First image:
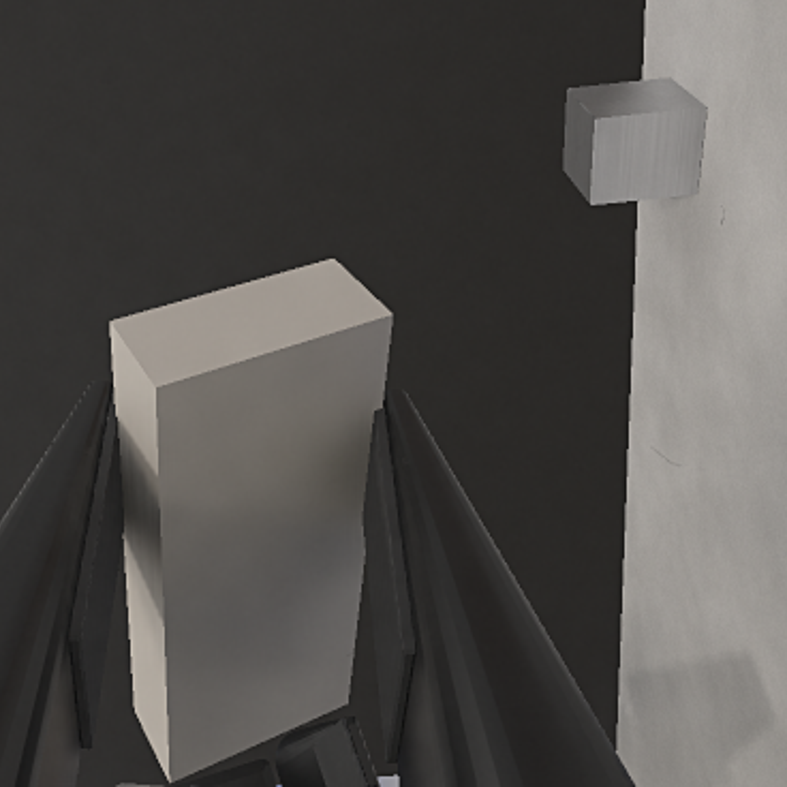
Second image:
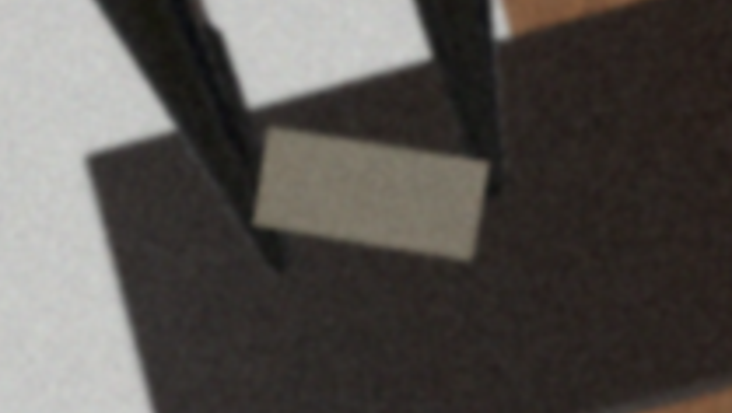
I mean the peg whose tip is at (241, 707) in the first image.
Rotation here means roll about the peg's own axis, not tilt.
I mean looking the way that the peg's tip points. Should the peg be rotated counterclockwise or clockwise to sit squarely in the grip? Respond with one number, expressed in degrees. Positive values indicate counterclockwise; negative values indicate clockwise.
-29
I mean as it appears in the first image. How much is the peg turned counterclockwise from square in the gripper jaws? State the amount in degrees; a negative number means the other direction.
29
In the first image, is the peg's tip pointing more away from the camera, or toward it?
Away
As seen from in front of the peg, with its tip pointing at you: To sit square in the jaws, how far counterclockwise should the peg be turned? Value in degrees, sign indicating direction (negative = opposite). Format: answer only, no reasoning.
29
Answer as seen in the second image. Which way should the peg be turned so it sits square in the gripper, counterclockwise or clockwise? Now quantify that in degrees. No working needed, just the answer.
29 deg counterclockwise
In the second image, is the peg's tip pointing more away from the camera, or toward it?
Toward
